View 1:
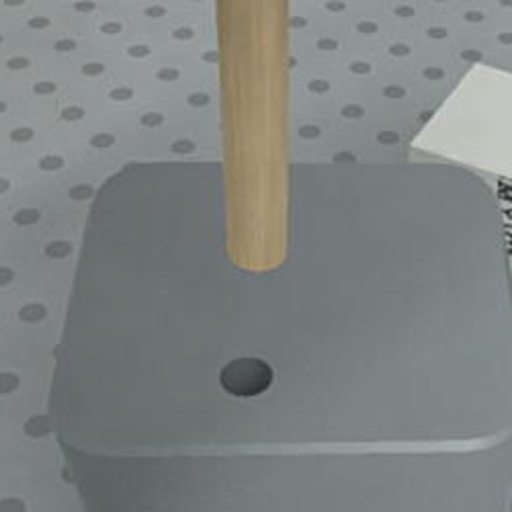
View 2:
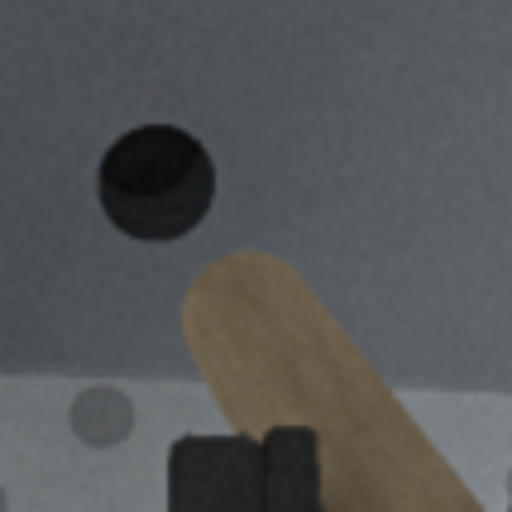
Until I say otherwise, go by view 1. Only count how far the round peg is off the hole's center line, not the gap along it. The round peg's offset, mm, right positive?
4 mm
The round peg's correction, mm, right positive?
-4 mm
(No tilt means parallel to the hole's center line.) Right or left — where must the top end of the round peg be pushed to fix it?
It must be pushed to the left.
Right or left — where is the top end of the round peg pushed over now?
It is pushed over to the right.
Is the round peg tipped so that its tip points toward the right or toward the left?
Its tip points toward the left.
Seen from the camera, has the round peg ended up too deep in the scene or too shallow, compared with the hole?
Too shallow
